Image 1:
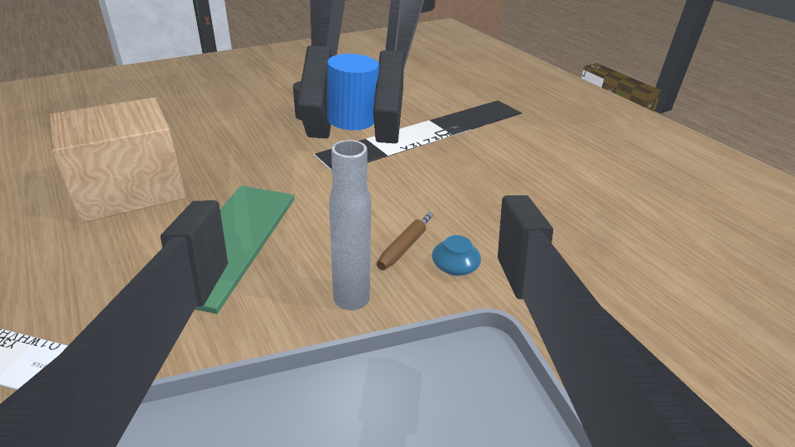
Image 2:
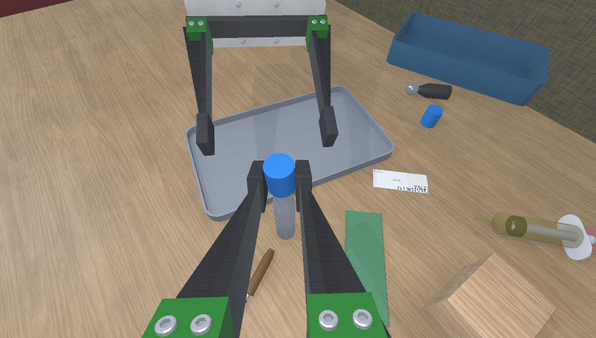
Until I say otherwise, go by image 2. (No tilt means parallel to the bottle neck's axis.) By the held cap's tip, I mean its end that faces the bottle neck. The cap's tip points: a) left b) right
b
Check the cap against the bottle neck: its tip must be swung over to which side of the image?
Left
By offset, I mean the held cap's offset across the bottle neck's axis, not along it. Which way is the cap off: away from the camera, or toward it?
toward
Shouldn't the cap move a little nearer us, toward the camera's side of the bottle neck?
No
